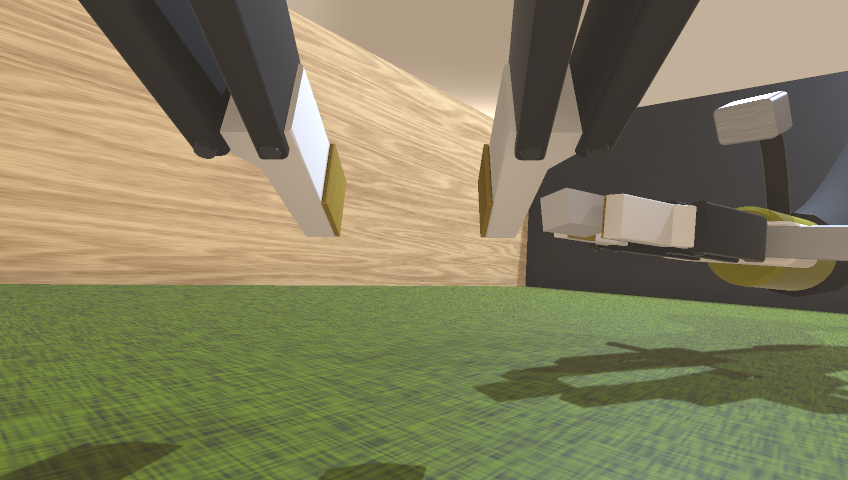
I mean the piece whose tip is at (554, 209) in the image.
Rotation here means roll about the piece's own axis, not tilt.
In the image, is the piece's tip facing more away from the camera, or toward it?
toward

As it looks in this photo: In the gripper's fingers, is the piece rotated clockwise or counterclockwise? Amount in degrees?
counterclockwise, 14 degrees

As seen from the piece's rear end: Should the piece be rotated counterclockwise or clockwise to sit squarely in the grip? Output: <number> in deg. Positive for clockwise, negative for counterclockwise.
-14
